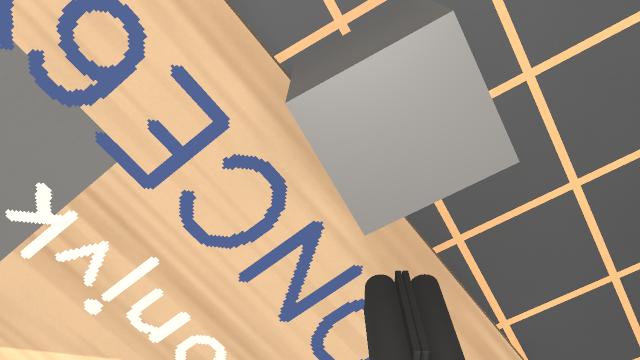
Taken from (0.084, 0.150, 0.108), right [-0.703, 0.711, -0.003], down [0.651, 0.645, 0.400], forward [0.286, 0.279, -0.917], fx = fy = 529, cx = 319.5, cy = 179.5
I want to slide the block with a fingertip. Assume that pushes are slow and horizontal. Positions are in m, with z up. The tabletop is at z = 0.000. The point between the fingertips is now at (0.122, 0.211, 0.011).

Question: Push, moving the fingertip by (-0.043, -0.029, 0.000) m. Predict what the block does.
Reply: It slides, and turns counterclockwise by about 40° (seen from above).
